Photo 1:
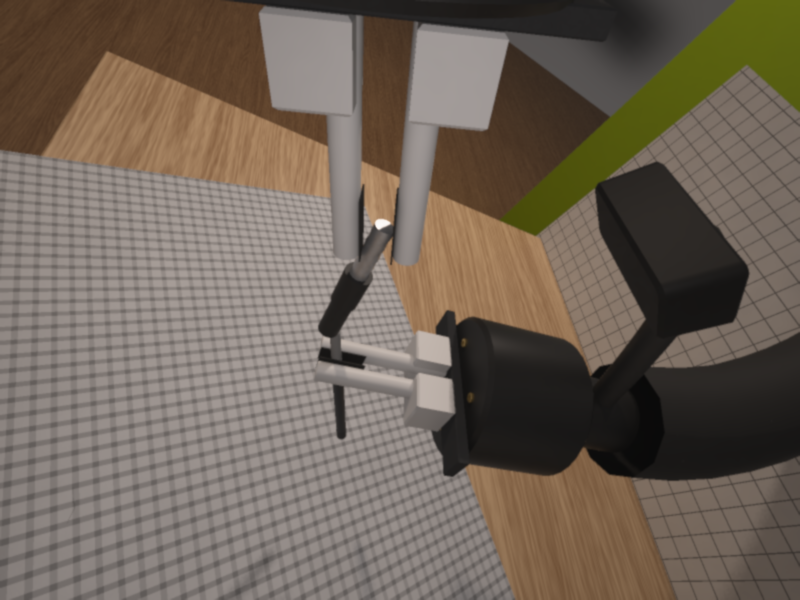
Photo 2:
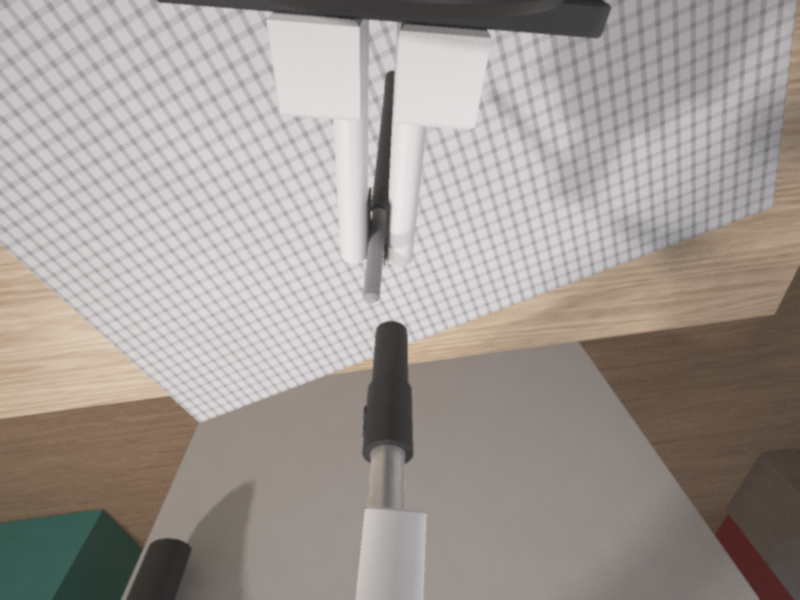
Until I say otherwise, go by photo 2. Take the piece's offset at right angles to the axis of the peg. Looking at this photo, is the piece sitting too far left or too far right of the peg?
It's sitting too far right.

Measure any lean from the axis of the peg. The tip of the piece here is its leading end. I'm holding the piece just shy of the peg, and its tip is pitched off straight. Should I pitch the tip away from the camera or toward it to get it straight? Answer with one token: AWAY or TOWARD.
TOWARD

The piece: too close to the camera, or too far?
Too far

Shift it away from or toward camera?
Toward
